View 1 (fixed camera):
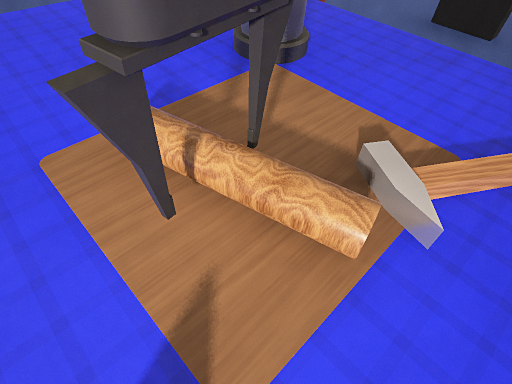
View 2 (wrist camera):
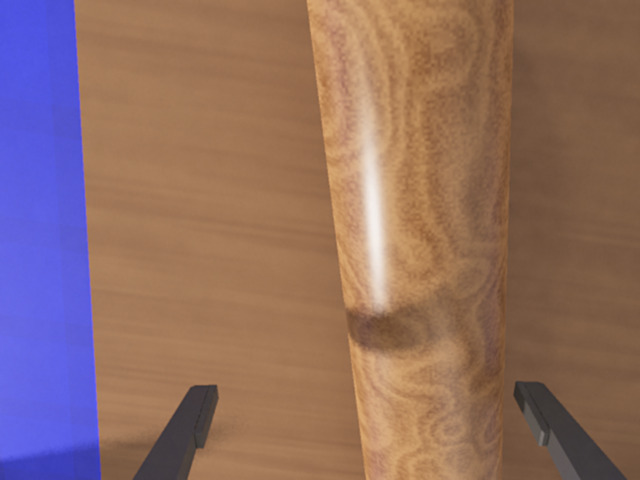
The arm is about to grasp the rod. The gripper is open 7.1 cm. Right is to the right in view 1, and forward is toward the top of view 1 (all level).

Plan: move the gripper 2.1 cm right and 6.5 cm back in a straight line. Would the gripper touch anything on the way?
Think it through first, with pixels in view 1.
Path of the gripper's tip: (215, 177) to (247, 273)
Height above the table: 2.2 cm to 2.2 cm
After 0.4 cm, a finger hits the rod at (253, 153).
Answer: Yes.
